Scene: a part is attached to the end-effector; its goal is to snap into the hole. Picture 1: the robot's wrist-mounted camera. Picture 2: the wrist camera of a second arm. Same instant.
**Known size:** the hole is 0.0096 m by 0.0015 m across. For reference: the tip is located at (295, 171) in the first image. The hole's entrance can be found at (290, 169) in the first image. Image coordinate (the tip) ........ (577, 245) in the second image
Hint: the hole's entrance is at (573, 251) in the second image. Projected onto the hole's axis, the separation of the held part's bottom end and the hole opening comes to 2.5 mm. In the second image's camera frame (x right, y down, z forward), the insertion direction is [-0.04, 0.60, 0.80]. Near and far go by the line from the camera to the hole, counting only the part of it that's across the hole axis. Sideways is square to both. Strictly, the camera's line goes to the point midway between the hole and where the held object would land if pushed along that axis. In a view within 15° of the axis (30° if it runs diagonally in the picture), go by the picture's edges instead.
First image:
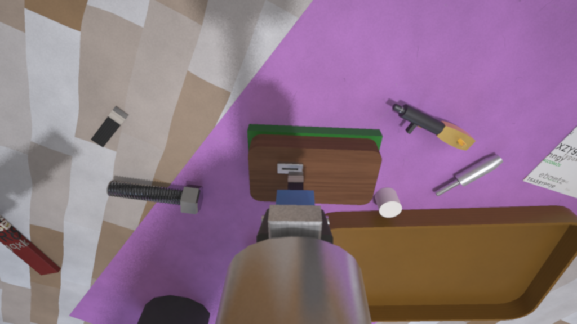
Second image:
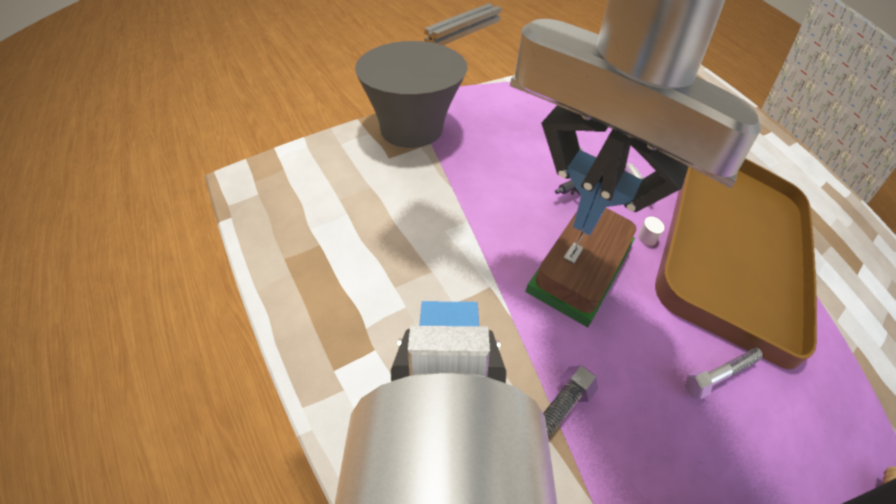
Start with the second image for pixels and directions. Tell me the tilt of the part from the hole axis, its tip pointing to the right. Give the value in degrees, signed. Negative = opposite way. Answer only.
0
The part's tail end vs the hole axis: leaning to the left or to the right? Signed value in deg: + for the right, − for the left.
0
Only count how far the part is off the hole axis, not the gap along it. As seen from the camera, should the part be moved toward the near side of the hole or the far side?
near
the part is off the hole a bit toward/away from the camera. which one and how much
away, 3.5 mm
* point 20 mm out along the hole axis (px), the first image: (289, 190)
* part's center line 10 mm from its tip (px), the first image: (295, 182)
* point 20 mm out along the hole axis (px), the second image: (582, 231)
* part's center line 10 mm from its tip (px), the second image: (581, 235)
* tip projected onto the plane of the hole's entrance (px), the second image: (576, 248)
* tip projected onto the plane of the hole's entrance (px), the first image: (295, 169)
